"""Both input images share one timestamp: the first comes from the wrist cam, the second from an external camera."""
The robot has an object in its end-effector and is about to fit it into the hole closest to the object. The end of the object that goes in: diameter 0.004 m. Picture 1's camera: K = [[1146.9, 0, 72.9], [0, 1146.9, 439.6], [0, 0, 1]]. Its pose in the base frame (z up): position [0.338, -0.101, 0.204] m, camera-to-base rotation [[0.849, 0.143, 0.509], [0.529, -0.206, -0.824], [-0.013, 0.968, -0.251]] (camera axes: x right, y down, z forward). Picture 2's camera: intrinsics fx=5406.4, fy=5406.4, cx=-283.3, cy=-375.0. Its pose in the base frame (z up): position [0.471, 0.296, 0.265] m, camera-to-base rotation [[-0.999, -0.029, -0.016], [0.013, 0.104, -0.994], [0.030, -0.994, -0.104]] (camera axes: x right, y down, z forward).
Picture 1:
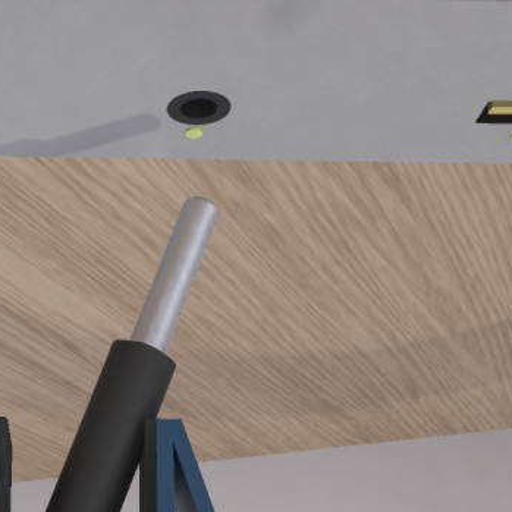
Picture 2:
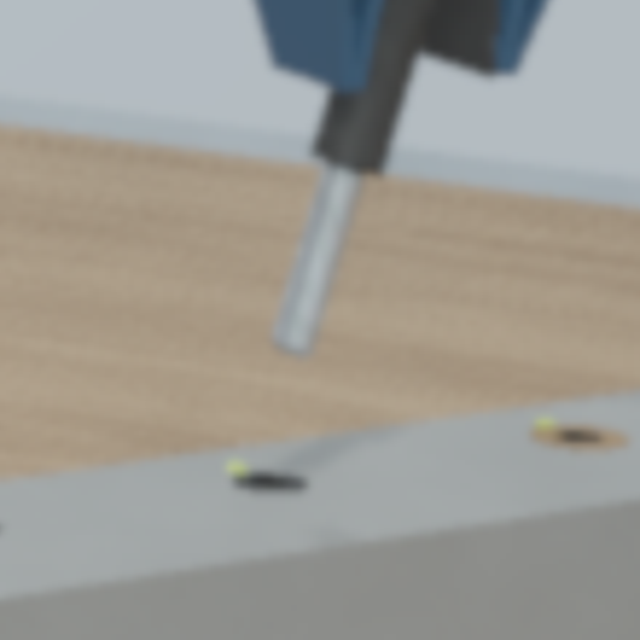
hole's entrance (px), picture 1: (198, 108)
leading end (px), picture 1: (203, 203)
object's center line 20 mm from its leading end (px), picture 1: (137, 372)
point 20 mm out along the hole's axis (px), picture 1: (201, 275)
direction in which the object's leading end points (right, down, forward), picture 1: [0.36, -0.91, 0.19]
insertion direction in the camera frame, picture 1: [0.01, -0.97, 0.25]
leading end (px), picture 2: (289, 353)
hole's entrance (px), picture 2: (269, 482)
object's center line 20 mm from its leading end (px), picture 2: (352, 144)
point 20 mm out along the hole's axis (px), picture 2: (278, 269)
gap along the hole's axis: 13 mm
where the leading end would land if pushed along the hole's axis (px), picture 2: (283, 488)
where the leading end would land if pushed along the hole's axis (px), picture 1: (201, 97)
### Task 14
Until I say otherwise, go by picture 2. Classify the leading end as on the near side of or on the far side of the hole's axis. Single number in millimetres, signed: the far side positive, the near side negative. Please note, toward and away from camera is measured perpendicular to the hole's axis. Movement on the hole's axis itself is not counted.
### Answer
-2
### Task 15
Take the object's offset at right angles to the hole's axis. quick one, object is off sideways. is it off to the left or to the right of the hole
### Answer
to the right
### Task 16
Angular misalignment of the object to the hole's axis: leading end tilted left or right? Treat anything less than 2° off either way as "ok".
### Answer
left
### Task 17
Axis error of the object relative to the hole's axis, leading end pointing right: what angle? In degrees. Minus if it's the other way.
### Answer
-14
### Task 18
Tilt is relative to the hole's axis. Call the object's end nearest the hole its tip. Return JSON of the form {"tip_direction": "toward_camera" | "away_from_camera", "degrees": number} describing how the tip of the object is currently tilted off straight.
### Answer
{"tip_direction": "toward_camera", "degrees": 15}
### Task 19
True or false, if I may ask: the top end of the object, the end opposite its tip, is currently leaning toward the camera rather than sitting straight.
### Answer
False
